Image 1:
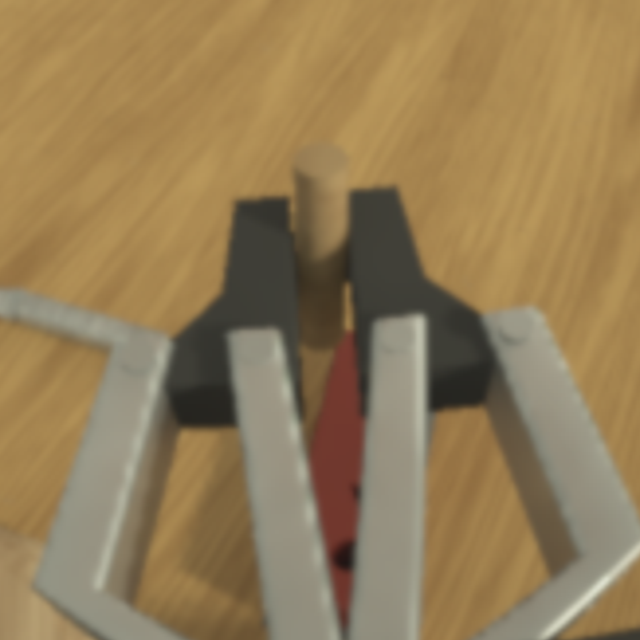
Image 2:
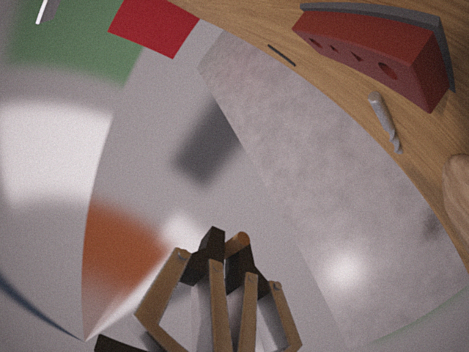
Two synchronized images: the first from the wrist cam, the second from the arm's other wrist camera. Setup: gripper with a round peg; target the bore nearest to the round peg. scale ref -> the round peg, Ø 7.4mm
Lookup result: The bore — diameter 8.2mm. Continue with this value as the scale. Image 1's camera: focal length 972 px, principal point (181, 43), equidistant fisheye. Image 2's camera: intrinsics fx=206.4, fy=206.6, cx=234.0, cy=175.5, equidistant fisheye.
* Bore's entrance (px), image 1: (348, 555)
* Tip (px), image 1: (321, 333)
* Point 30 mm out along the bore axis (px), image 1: (346, 499)
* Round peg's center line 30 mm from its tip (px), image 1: (321, 188)
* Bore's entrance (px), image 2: (388, 71)
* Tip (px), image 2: (243, 238)
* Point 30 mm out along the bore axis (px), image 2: (334, 136)
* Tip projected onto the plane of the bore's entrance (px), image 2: (392, 77)
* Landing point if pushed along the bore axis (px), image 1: (335, 556)
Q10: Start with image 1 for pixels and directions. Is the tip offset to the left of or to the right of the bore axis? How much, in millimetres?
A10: Left, 3.0 mm
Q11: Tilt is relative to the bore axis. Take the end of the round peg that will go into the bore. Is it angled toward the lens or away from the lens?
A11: Toward the lens
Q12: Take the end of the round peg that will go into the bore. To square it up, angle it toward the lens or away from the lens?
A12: Away from the lens
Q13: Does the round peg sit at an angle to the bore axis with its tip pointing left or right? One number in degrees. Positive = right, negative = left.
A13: -3
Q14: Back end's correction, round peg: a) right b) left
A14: b
